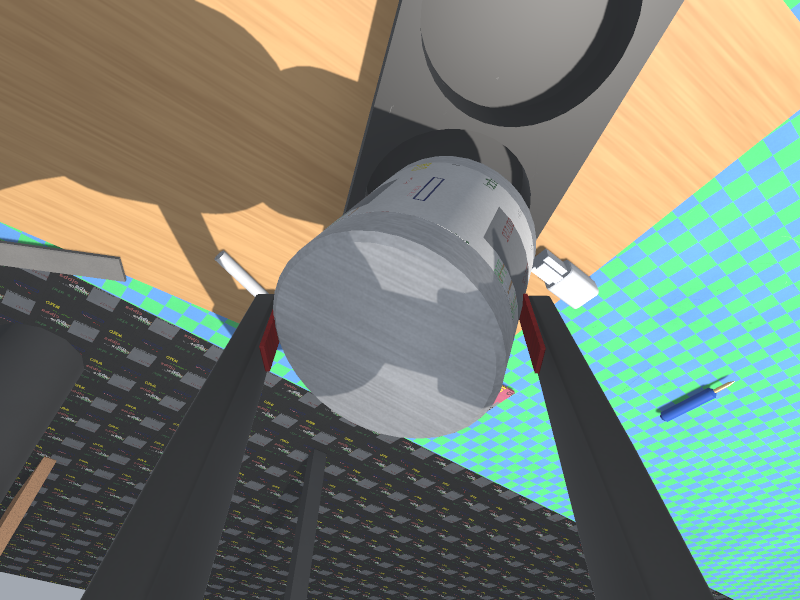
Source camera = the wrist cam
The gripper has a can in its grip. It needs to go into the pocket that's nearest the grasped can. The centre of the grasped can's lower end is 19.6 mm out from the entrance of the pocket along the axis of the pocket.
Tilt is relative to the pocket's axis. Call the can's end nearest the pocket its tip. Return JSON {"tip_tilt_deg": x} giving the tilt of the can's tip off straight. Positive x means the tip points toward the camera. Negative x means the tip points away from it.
{"tip_tilt_deg": -14}

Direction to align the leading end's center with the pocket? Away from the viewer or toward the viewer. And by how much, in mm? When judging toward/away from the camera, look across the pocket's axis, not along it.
toward, 1 mm

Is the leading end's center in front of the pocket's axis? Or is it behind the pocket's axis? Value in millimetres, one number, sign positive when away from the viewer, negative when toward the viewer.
+1

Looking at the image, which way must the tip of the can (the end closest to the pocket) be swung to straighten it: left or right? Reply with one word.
left

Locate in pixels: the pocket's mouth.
[446, 209]

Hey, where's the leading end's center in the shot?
[449, 239]

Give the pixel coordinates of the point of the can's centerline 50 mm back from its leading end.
[408, 304]

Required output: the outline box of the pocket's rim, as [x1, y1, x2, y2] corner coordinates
[364, 129, 530, 273]

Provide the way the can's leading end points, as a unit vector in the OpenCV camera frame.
[0.34, -0.49, 0.80]

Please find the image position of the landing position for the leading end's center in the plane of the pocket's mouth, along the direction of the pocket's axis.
[446, 212]

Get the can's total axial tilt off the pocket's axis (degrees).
22 degrees
